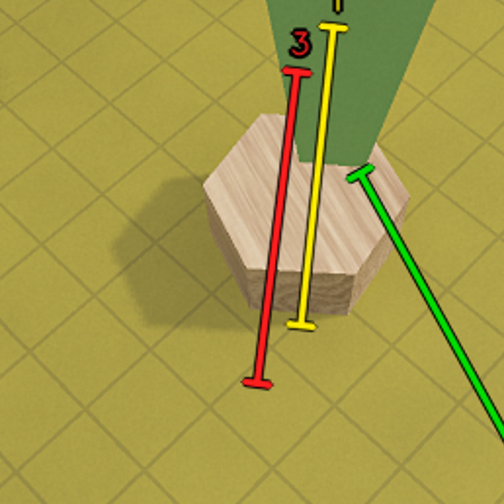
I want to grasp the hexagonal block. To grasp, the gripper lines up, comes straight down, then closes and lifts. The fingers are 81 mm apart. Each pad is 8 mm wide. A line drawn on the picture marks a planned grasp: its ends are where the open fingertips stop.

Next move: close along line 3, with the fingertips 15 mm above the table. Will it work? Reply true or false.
true
